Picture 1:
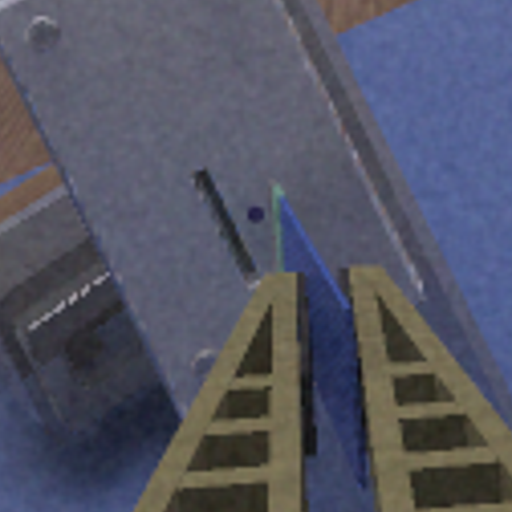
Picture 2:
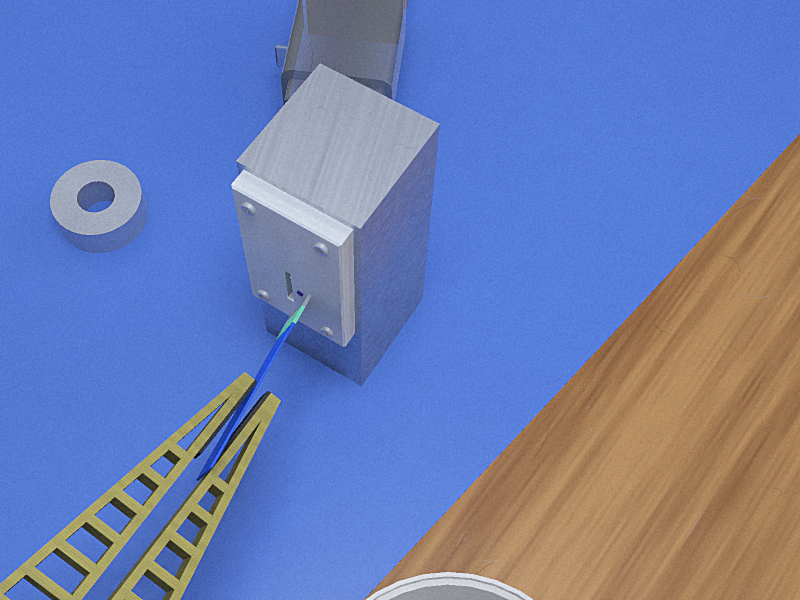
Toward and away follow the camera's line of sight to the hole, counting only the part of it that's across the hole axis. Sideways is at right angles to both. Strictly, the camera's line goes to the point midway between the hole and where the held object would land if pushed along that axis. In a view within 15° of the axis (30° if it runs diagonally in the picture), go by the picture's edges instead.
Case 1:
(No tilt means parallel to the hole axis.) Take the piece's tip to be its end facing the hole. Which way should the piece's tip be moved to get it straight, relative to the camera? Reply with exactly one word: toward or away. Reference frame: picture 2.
toward
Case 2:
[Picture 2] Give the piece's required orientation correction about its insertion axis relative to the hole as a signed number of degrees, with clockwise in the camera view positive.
-22°
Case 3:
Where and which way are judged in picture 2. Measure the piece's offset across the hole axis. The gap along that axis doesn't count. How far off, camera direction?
1.8 mm too far from the camera.
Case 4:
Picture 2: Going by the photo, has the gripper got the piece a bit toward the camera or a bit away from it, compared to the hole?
A bit away from the camera, 1.8 mm.
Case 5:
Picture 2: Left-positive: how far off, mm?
-6.0 mm
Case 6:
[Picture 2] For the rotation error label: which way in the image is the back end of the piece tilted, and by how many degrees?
Right, 6°
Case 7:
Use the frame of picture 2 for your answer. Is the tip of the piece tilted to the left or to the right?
The tip is tilted to the left.
